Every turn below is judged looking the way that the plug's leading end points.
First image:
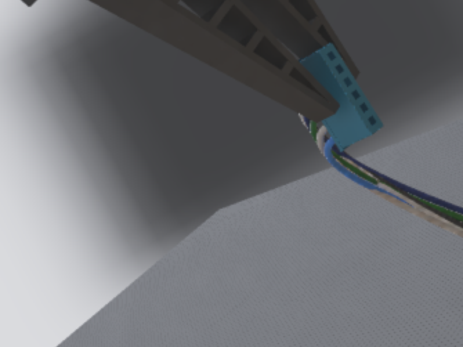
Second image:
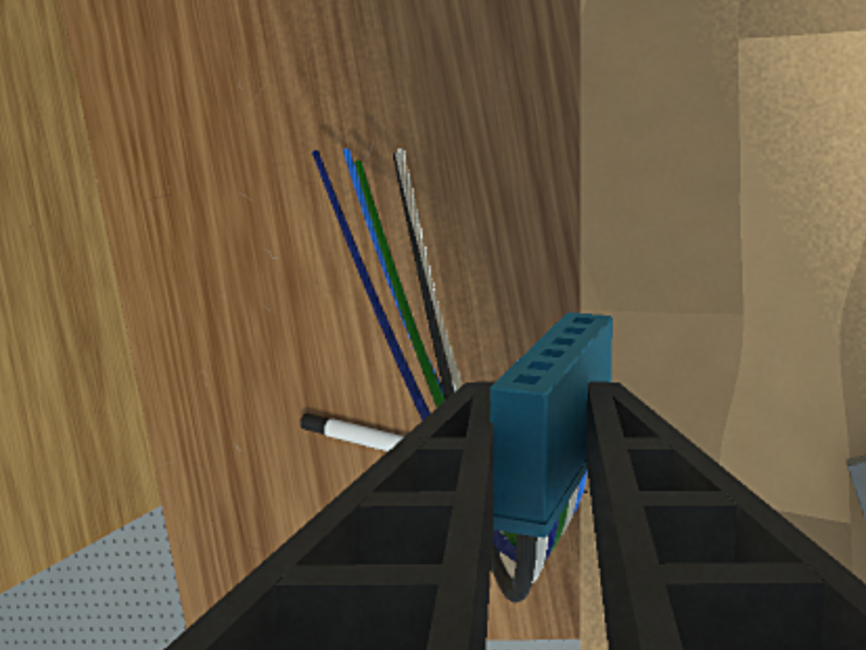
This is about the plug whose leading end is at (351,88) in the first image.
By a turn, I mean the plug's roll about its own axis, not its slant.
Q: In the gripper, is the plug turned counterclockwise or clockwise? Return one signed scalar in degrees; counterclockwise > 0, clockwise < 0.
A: 18

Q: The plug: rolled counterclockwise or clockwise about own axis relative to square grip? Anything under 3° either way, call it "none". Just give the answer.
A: counterclockwise
